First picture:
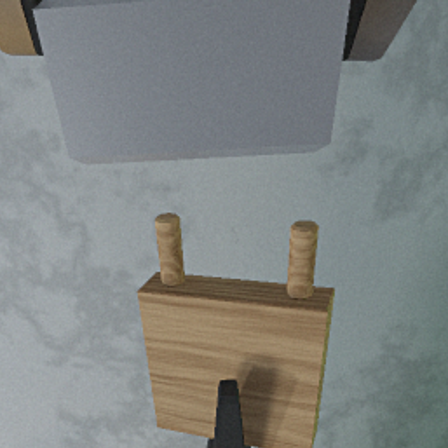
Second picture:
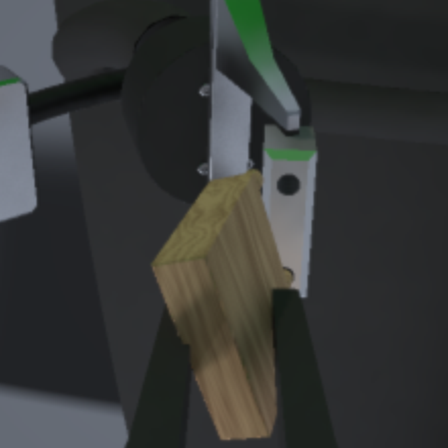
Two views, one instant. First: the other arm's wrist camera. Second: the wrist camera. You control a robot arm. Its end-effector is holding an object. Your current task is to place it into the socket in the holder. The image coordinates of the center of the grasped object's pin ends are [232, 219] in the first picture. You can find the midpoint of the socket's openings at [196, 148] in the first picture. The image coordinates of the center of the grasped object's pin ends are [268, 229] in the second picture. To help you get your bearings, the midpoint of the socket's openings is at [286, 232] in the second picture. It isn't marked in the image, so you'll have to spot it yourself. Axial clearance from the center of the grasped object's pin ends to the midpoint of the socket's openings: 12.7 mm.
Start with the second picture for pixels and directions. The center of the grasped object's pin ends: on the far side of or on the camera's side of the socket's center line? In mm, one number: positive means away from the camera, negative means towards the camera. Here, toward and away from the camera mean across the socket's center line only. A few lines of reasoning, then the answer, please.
The second picture: leading end at [268, 229], socket at [286, 232]
The first picture: leading end at [232, 219], socket at [196, 148]
Let g be the gap along the axis, d the offset away from the second picture's camera, and s the offset to the right in the second picture
s ≈ -4.9 mm
In the second picture it looks -1.0 mm out along the axis: 0.45 g + 0.89 d + 0.02 s = -1.0
In the first picture it looks 13.9 mm out along the axis: 0.94 g - 0.03 d - 0.35 s = 13.9
Solving: g = 12.7 mm, d = -7.4 mm
Final answer: -7.4

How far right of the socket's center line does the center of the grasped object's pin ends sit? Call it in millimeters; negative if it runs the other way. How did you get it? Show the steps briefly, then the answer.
Leading end at [268, 229], socket at [286, 232]
Gap along the axis ≈ 12.7 mm
Pushed straight in, it lands at [269, 209]
Its miss has a component of 16.6 px left
Scale that way ≈ 3.38 px/mm
Offset = 16.6 / 3.38 = 4.9 mm
Final answer: -4.9

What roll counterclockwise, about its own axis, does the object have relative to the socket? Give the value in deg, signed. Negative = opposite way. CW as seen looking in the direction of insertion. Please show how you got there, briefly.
Across its leading end, its midline runs from [259, 230] to [278, 227]
Matched to the socket, that would run from [259, 228] to [278, 230]
So it's rolled about 18° counterclockwise
Final answer: 18

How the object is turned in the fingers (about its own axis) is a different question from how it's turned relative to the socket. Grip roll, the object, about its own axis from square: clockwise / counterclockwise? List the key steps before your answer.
Across its leading end, its midline runs from [259, 230] to [278, 227]
Square in the fingers, that would run from [259, 228] to [278, 230]
So it's rolled about 18° counterclockwise
Final answer: counterclockwise

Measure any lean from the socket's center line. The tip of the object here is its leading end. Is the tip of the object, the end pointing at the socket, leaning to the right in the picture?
Yes

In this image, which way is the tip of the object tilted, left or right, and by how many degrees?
Right, 10 degrees
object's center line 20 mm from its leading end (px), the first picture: [234, 305]
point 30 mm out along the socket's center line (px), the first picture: [203, 277]
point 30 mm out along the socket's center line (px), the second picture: [286, 285]
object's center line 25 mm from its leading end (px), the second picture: [250, 273]
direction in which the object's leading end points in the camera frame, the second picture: [0.22, -0.43, 0.88]
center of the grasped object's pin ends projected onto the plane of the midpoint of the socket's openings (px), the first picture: [232, 157]

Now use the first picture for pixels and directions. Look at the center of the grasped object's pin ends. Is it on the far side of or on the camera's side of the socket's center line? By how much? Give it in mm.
5.3 mm to the camera's side

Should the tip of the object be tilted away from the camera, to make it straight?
No
